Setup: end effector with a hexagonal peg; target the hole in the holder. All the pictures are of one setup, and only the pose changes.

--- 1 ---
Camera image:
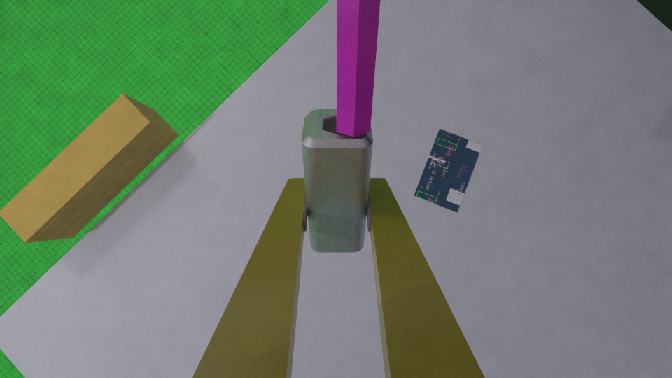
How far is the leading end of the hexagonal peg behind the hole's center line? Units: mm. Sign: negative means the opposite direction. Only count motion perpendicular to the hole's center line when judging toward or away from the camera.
-2.3

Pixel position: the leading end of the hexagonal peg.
(352, 127)

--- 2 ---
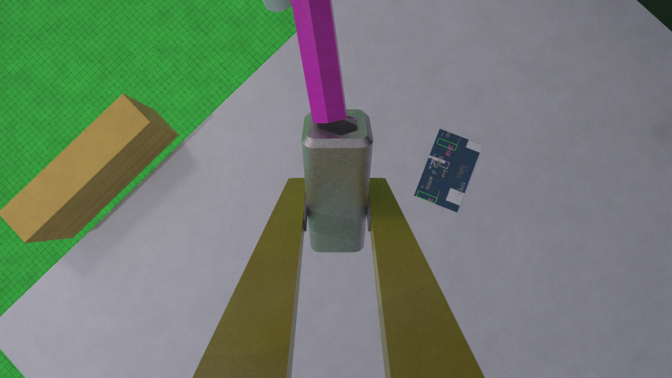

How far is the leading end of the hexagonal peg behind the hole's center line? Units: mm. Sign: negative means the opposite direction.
0.1

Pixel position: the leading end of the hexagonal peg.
(330, 118)

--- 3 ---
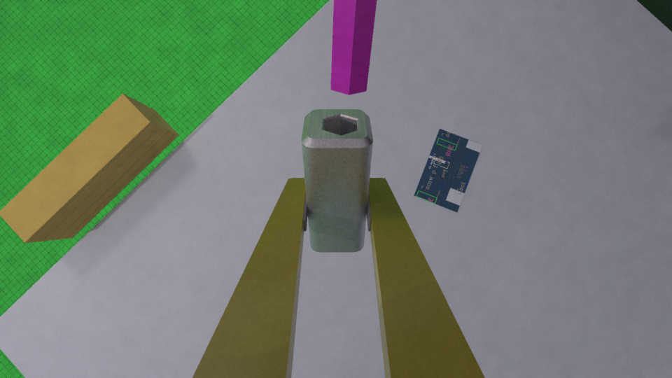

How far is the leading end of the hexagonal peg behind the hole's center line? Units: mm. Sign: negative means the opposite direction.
0.1

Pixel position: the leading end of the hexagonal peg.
(348, 86)

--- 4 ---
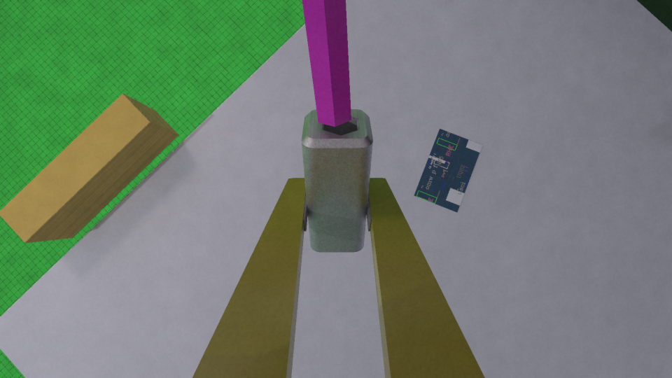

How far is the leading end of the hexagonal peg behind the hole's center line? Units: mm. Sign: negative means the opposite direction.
0.5

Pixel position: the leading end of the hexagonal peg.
(334, 116)

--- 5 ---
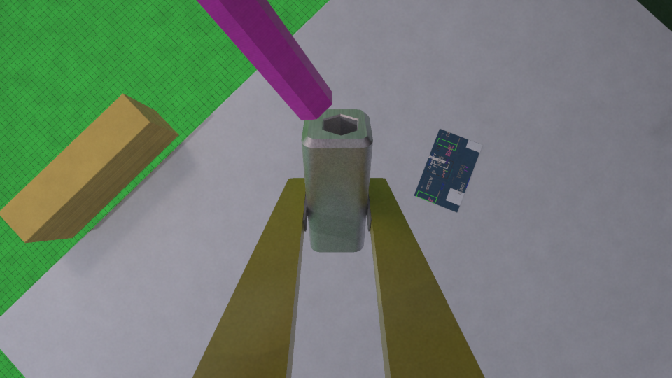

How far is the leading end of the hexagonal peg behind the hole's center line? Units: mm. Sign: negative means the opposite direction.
-6.5

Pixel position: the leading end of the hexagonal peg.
(316, 105)

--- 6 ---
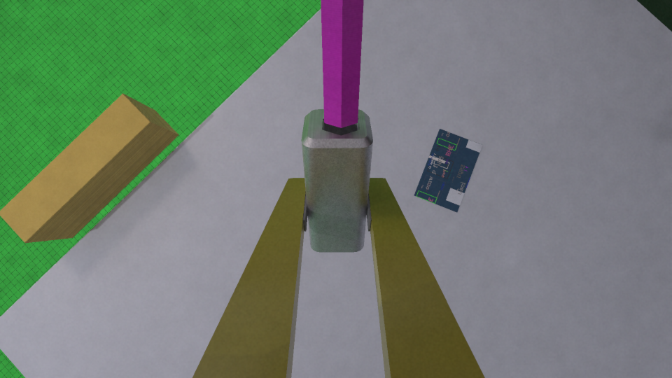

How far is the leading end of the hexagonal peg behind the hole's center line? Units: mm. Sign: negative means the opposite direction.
0.0

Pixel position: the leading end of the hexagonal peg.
(340, 118)

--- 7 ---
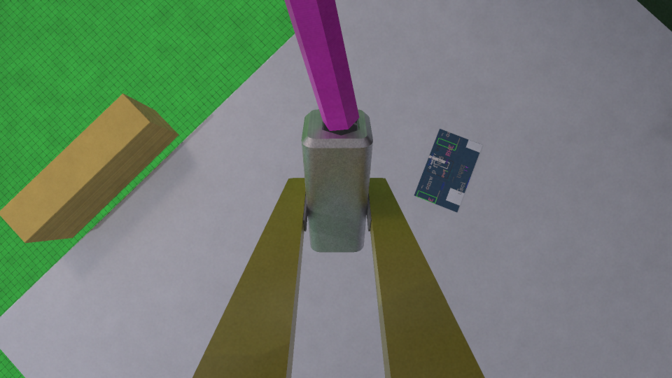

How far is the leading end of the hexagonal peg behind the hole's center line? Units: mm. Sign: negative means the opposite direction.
0.1

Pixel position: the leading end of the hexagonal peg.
(340, 119)
